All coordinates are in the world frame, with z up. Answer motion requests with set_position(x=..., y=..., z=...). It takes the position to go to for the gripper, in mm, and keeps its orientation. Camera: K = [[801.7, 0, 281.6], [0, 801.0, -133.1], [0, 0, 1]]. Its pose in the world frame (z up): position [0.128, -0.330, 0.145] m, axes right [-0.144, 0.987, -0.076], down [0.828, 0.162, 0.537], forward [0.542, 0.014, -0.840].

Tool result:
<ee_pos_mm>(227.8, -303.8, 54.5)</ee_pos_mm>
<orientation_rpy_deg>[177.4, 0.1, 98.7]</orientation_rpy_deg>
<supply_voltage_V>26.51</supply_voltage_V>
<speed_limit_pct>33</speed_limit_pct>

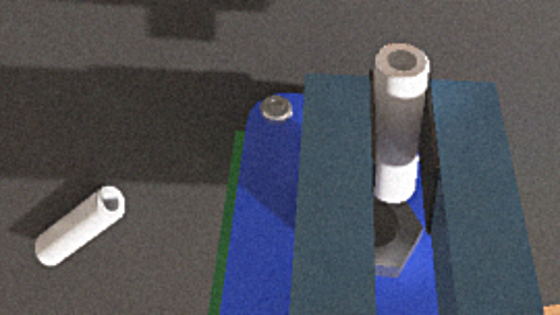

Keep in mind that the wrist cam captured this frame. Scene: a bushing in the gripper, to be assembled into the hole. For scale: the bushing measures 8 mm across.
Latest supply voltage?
26.51 V

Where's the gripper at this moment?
(227.8, -303.8, 54.5)

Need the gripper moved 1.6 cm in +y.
set_position(x=227.8, y=-287.8, z=54.5)
